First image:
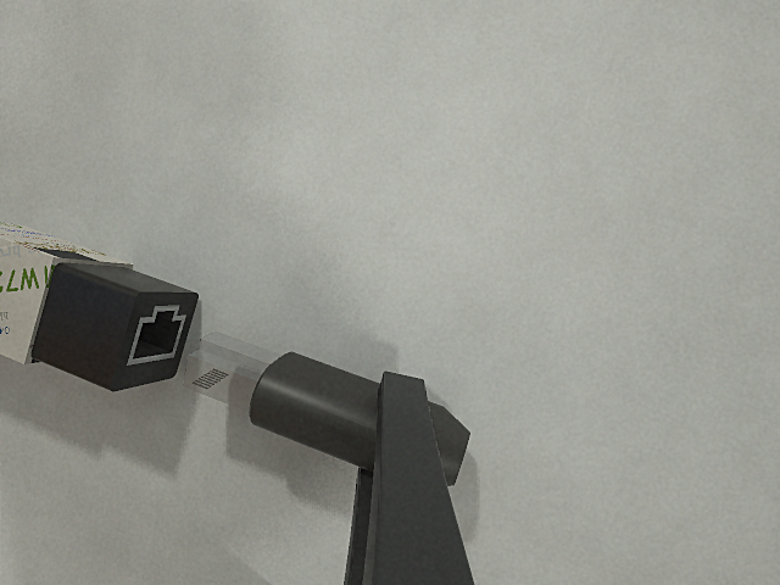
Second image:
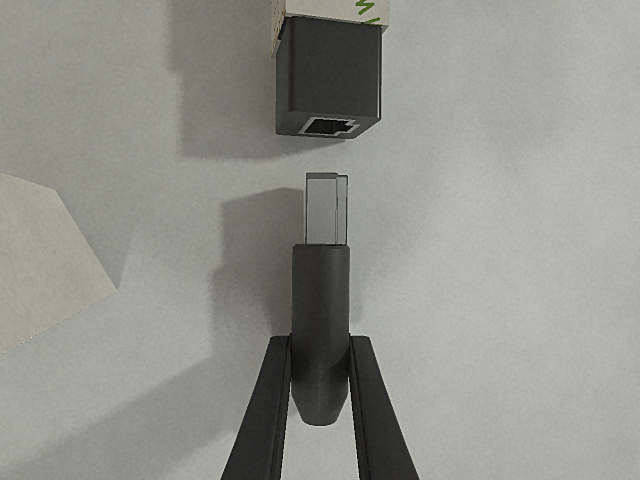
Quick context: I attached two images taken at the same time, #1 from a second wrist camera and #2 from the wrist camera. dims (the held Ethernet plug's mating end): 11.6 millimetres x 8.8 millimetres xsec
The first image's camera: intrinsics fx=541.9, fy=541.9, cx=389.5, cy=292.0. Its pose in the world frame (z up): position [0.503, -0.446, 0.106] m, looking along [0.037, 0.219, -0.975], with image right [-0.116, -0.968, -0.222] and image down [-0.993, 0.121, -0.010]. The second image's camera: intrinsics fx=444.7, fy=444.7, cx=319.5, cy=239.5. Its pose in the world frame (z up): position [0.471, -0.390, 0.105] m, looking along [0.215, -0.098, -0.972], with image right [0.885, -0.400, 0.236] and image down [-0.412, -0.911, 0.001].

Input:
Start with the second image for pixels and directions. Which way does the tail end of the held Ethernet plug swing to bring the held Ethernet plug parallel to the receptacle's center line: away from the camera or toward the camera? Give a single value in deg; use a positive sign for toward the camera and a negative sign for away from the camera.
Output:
1
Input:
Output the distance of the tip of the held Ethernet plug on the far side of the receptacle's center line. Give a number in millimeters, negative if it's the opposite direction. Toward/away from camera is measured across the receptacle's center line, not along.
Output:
-0.3
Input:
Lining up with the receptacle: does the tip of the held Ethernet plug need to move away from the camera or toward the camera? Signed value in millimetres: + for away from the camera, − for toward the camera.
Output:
0.3
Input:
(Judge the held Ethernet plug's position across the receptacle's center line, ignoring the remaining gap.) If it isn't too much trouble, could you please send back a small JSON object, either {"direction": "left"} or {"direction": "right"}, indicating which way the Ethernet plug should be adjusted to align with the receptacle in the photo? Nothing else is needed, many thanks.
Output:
{"direction": "right"}
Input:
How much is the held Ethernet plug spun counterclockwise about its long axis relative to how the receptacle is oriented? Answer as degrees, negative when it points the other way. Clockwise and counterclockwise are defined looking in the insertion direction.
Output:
14
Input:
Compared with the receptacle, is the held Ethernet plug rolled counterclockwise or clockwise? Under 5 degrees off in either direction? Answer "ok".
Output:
counterclockwise
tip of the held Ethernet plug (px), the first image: x=203, y=359
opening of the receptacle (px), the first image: x=158, y=338
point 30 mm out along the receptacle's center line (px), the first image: x=292, y=390
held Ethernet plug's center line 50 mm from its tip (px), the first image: x=448, y=453
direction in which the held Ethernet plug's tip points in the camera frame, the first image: [-0.93, -0.30, 0.19]
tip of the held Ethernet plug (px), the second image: x=321, y=175
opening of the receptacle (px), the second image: x=325, y=126
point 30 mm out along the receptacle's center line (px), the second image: x=324, y=264
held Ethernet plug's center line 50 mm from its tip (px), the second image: x=319, y=403
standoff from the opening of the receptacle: 10.7 mm
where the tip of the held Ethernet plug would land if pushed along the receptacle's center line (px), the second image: x=322, y=126
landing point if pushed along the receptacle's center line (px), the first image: x=156, y=342
